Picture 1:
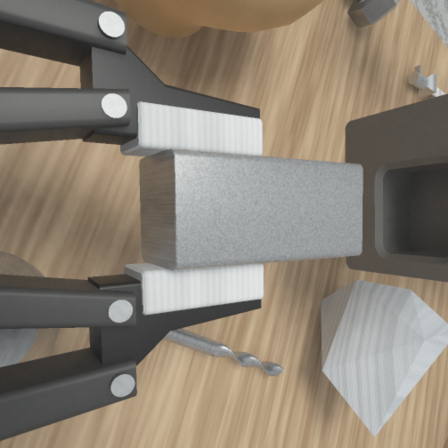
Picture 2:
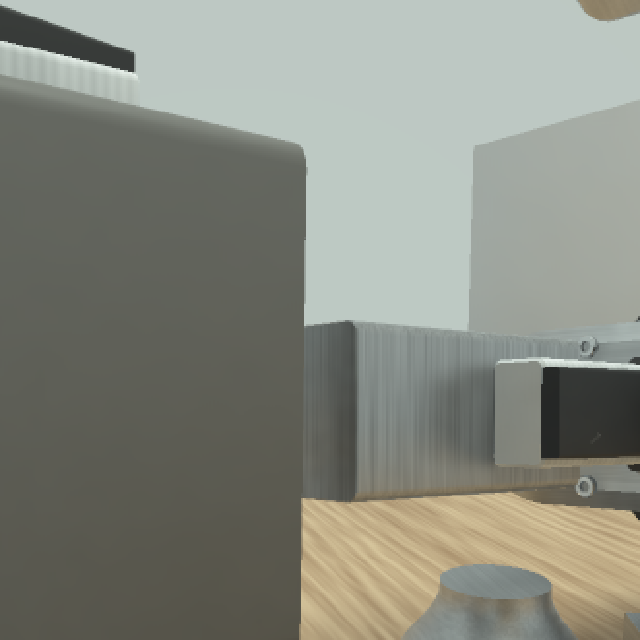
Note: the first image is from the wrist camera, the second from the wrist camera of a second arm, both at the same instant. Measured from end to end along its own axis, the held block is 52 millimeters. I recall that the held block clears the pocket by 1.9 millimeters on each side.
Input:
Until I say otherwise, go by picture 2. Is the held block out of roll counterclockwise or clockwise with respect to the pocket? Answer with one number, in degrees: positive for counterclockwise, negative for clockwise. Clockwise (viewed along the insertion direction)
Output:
-1
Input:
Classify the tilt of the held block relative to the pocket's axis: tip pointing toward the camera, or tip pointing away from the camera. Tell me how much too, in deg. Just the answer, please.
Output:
0°
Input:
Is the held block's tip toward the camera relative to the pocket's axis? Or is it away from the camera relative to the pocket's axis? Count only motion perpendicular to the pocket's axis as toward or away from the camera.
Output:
toward
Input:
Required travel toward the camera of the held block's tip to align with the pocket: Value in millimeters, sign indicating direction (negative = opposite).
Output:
-0.6
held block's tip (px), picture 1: (333, 210)
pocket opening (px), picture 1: (411, 211)
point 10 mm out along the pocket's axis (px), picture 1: (390, 211)
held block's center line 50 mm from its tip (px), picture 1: (165, 210)
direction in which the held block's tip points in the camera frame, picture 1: [0.81, -0.04, 0.59]
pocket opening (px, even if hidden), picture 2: (132, 361)
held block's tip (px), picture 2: (296, 412)
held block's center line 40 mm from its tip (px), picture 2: (474, 414)
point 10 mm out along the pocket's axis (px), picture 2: (196, 364)
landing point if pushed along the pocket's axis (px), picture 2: (133, 410)
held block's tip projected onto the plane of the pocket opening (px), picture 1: (396, 210)
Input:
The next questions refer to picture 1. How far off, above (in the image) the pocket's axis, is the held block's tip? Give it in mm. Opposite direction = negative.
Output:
0.3
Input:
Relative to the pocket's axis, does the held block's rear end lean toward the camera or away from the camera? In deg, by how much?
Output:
0°
